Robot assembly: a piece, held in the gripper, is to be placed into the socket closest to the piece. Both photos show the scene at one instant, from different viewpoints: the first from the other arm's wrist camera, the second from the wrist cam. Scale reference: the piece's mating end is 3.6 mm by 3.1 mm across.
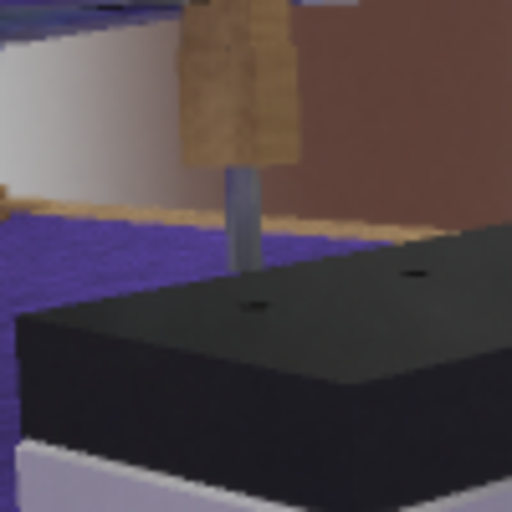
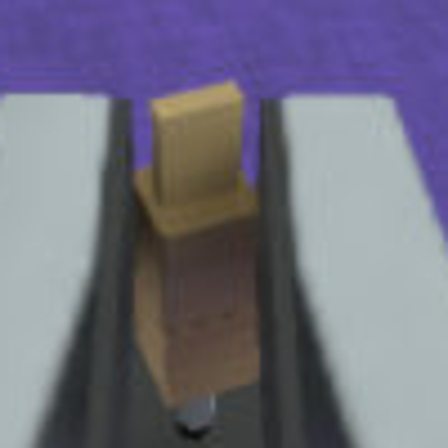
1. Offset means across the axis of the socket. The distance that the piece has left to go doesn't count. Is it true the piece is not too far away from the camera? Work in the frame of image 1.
No

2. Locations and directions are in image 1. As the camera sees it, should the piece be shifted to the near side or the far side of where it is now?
the near side

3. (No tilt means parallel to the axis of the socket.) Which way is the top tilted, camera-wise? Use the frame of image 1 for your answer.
Away from the camera.

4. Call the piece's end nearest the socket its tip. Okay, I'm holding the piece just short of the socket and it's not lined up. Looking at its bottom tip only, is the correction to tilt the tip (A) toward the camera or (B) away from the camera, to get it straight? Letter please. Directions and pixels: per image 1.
B

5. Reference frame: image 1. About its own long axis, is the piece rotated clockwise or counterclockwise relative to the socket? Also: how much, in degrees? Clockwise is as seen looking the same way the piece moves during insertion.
Unclear from this view: probably between 15° counterclockwise and 51° counterclockwise. A closer look or another angle would help.
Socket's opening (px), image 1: [255, 306]
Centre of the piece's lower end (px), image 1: [245, 269]
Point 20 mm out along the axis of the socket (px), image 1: [248, 113]
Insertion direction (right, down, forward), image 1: [0.01, 0.97, 0.25]
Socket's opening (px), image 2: [192, 427]
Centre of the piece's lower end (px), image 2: [196, 416]
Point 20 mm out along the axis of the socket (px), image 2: [206, 306]
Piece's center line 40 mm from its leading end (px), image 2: [197, 142]
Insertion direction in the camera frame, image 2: [-0.09, 0.87, 0.49]
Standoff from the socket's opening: 3.7 mm
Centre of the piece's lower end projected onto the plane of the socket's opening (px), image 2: [193, 436]
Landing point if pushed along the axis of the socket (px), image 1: [246, 305]
